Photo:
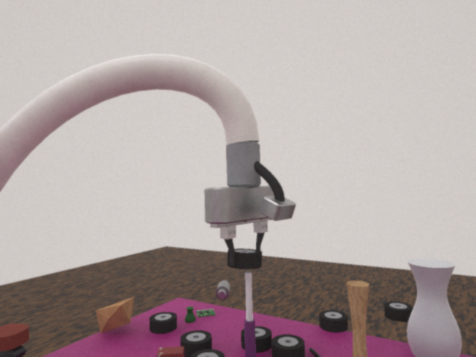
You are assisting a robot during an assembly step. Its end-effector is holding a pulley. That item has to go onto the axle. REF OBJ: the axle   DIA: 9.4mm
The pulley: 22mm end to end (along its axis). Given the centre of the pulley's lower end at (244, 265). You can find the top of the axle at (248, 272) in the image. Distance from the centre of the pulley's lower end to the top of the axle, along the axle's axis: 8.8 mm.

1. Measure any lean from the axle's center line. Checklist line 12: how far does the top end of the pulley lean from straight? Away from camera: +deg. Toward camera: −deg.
2.6°
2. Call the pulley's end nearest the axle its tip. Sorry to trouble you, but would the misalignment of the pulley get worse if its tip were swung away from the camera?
No
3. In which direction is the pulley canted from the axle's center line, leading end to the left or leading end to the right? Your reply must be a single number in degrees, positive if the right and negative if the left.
-3.6
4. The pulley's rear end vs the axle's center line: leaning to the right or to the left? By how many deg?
3.6° right
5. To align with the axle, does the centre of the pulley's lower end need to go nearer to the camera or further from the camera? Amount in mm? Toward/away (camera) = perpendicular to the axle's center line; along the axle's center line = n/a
Can't tell exactly from this view: somewhere between 11 mm nearer and 13 mm further. A closer look or another angle would help.
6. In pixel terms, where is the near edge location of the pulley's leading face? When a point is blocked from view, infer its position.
(244, 269)
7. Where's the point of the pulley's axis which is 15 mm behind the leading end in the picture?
(244, 255)
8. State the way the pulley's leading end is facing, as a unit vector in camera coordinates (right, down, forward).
[-0.04, 1.00, -0.06]
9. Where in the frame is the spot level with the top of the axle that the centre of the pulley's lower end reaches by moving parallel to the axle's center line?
(244, 272)
